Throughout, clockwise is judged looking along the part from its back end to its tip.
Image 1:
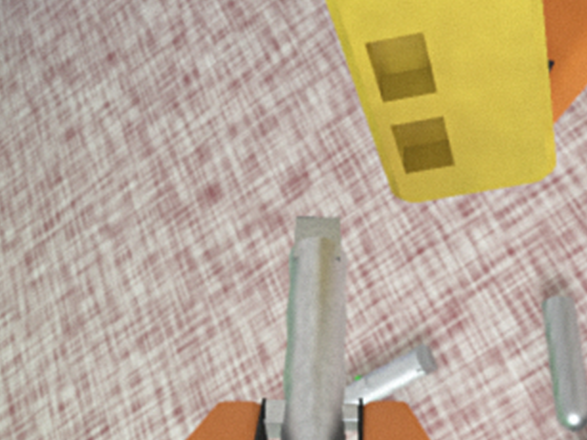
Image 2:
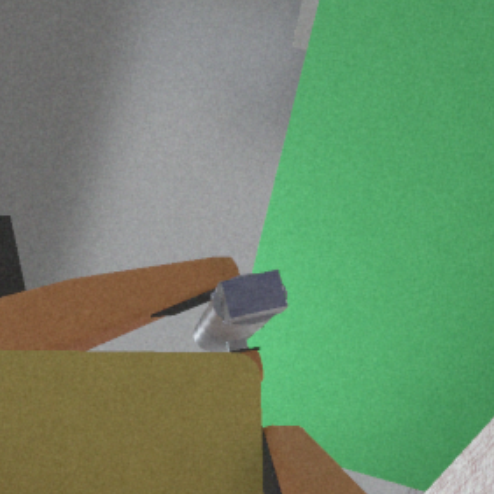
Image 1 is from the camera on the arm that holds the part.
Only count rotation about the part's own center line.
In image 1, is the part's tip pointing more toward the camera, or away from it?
Away
